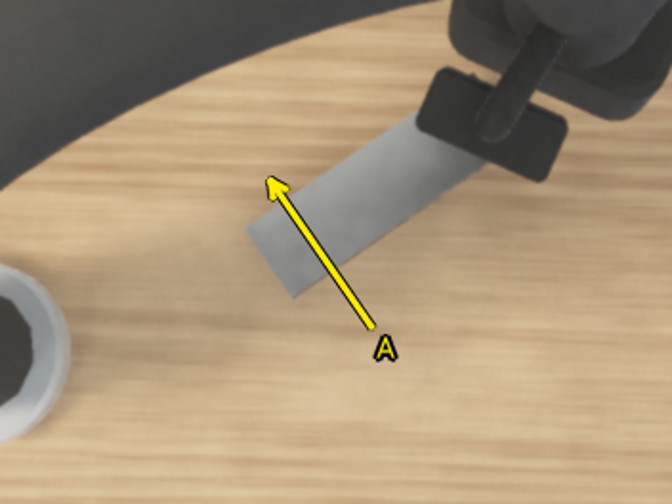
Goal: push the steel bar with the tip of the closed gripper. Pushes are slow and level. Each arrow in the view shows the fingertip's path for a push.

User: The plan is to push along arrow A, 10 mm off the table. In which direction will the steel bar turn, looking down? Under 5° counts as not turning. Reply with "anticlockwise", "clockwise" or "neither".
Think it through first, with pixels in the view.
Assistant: The push goes from (371, 326) to (270, 180).
In the view, it goes mostly up.
The center of mass is at (383, 185).
The push's line passes left of the center of mass.
Pushing up, left of the center of mass, turns it clockwise.
Answer: clockwise
